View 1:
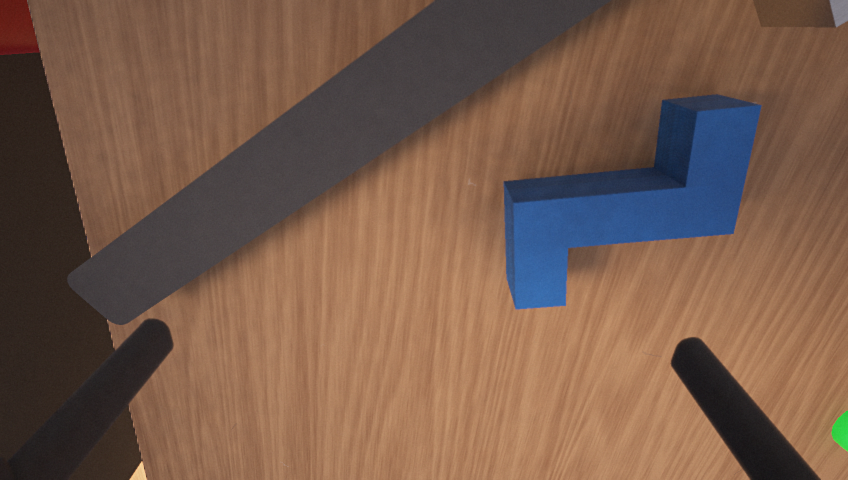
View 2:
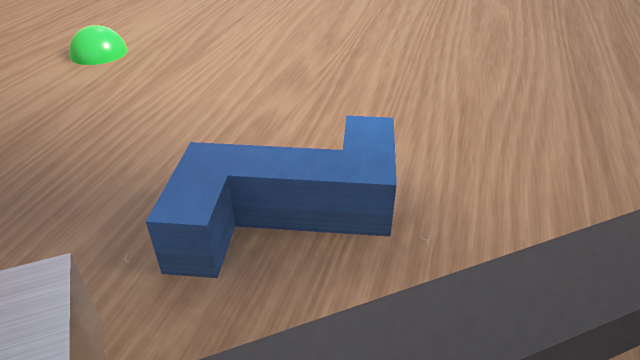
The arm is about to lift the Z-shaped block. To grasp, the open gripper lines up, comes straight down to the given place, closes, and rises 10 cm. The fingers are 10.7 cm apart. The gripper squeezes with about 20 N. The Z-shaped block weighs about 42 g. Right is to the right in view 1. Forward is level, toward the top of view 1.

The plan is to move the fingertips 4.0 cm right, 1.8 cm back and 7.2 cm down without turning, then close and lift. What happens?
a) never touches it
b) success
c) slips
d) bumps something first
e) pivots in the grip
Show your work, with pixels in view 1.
Open fingertips: (390, 253) and (673, 262)
Their height above the table: 0.7 cm
Way in: clear.
The fingers overlap it by 1.5 cm from their tips.
Width at the pads: 1.7 cm
Once gripped, the pads press on it about 5° from head-on.
Weight: about 42 g
Center of mass: (612, 206), 3.4 cm horizontally from the middle of where it's gripped
The pads can hold that.
Answer: b

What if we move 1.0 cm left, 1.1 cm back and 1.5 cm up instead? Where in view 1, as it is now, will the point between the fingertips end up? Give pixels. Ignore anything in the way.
(368, 435)

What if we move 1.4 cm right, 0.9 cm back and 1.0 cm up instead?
(487, 406)
